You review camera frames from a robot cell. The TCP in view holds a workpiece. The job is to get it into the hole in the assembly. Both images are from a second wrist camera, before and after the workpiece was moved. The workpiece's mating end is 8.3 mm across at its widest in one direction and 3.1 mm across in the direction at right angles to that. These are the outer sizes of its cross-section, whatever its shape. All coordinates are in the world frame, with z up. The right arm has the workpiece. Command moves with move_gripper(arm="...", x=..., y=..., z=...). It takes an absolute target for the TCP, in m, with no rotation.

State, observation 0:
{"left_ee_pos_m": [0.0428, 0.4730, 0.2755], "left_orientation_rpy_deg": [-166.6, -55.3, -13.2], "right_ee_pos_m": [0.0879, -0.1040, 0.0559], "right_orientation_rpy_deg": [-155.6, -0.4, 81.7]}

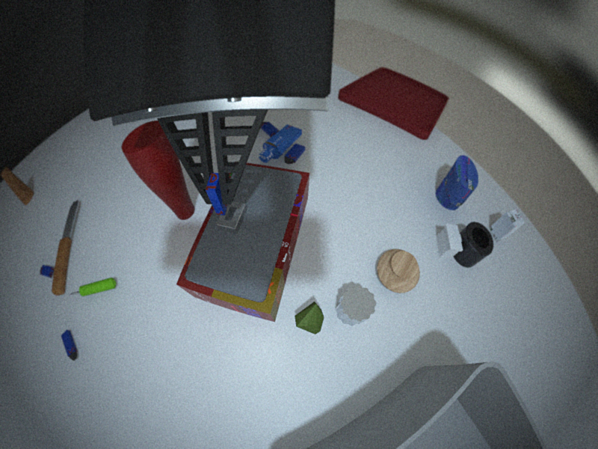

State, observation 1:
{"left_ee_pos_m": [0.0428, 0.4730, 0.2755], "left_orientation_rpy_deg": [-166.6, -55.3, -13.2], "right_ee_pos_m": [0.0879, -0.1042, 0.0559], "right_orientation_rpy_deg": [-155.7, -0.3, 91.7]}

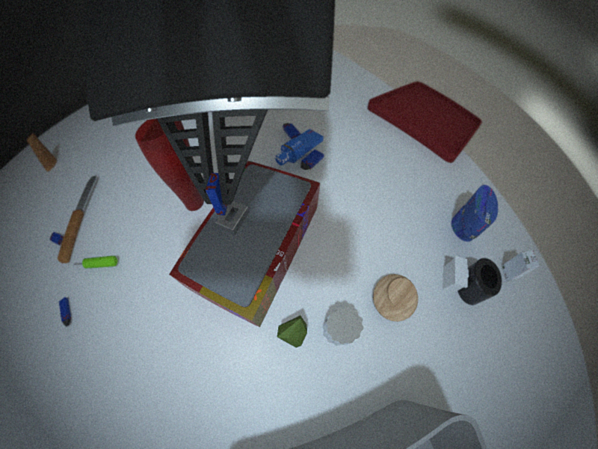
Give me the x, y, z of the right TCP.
[0.0879, -0.1042, 0.0559]
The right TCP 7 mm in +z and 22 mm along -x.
move_gripper(arm="right", x=0.0659, y=-0.1042, z=0.0629)
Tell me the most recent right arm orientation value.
[-155.7, -0.3, 91.7]
